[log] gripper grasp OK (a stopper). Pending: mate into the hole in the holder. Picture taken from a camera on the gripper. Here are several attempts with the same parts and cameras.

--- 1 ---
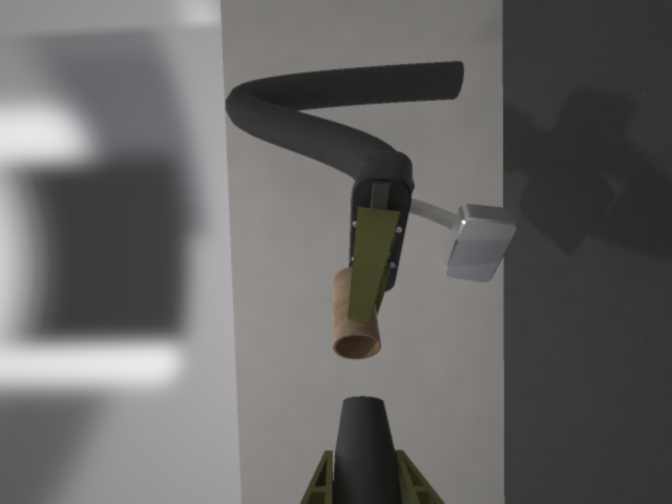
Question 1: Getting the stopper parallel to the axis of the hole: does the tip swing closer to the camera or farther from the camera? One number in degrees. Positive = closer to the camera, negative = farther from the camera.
-6
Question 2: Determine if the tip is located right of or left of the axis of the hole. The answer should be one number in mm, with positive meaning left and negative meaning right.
-1.0
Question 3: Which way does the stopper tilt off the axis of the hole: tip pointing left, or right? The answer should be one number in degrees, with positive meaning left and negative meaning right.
-3

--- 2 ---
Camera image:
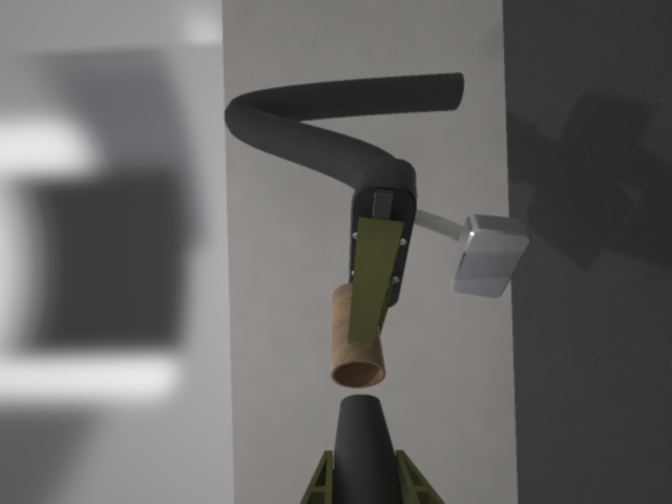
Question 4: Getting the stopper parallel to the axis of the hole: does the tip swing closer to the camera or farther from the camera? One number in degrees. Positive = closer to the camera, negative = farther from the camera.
0
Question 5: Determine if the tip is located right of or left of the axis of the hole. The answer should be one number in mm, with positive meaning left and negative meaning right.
0.0
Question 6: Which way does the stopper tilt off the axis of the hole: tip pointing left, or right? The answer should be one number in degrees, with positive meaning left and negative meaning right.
0

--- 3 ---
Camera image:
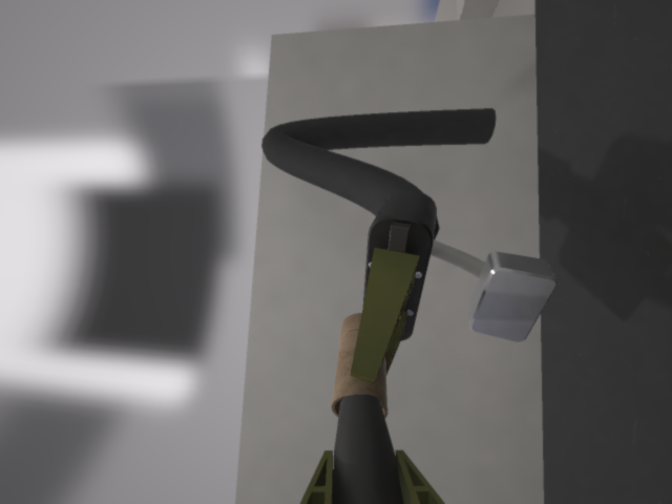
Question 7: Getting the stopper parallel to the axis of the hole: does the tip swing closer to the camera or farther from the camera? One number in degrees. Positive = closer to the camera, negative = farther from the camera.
-5
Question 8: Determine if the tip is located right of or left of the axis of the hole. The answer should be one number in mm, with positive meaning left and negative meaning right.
-0.3
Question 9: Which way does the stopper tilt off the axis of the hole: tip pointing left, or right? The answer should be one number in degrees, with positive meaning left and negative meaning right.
7

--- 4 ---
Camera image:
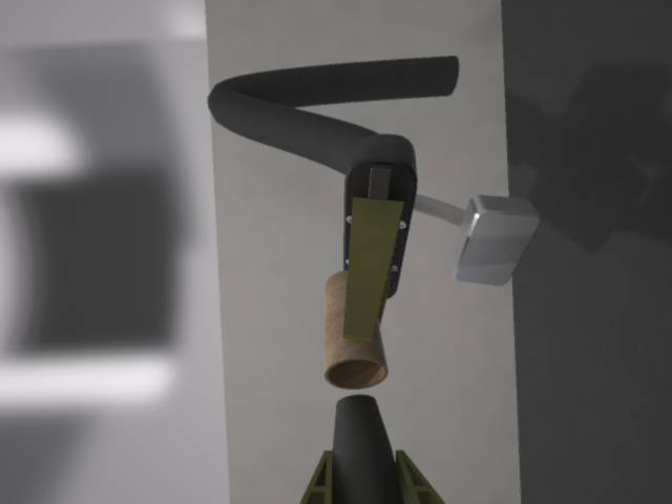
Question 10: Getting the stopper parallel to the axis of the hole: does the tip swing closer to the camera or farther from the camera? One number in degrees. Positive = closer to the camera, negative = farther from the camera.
-1
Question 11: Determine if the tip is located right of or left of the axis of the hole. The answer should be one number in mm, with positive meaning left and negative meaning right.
1.1
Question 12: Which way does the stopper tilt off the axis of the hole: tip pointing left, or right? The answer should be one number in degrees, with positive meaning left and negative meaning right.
2

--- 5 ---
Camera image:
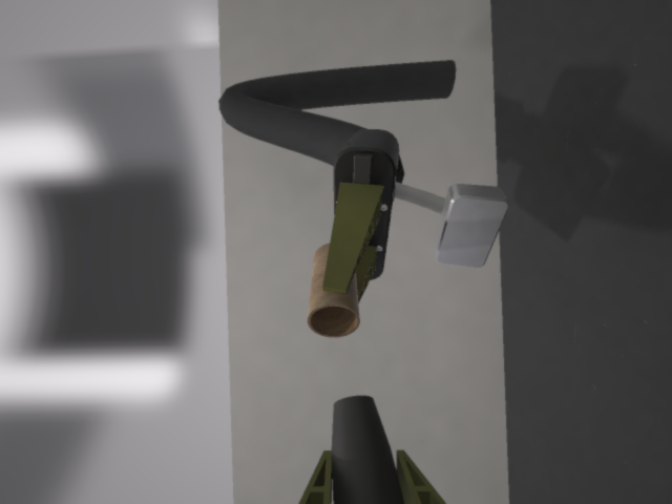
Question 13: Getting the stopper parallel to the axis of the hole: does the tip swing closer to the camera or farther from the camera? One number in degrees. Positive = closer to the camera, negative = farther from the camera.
-7
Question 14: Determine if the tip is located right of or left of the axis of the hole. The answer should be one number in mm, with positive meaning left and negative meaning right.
-7.7
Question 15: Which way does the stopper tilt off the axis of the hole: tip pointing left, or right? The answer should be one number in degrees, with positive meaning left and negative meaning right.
6

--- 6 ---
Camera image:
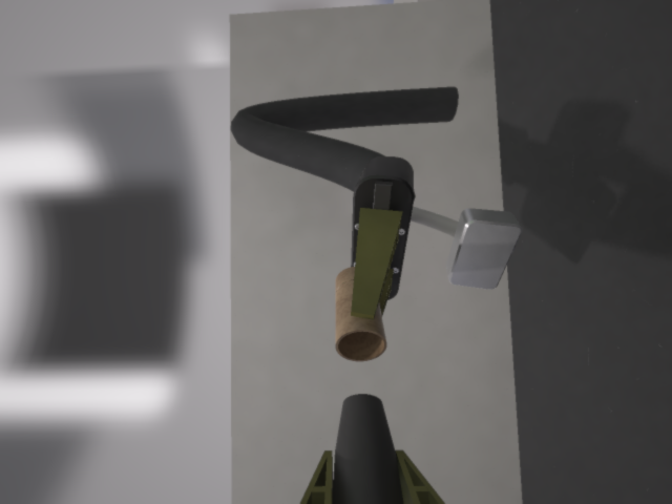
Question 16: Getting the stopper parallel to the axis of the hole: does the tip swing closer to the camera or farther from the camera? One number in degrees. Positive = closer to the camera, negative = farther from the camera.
0
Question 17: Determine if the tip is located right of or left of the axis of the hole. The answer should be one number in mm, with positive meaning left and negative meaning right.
1.6
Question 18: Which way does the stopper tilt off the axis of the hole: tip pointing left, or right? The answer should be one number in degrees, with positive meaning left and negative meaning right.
-2

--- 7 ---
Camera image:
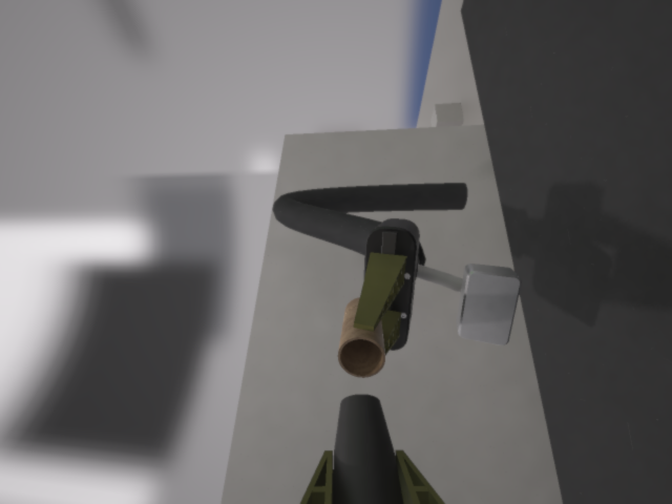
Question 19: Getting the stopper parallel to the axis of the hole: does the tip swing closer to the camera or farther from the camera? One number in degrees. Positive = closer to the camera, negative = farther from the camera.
-22
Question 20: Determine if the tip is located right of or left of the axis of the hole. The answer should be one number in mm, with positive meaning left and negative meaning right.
-0.1
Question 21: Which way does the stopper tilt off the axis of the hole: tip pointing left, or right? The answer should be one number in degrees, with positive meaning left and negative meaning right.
6

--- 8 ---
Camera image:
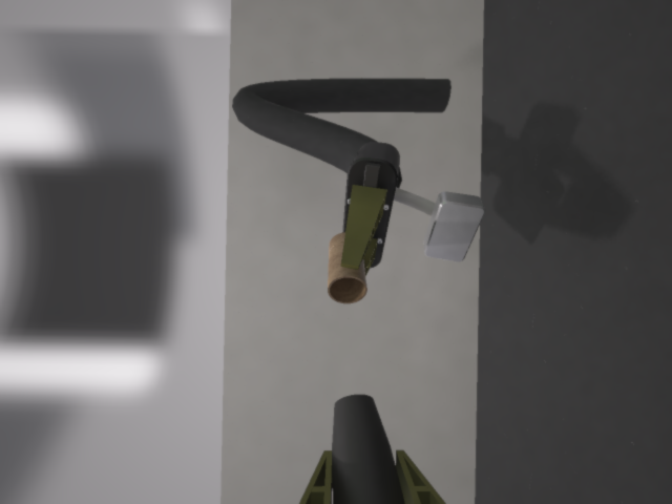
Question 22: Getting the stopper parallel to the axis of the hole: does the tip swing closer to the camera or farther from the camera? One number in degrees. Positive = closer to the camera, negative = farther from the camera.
-1
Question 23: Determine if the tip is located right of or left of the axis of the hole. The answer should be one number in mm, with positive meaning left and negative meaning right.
-0.5
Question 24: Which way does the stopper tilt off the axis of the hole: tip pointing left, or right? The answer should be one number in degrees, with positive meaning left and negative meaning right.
6
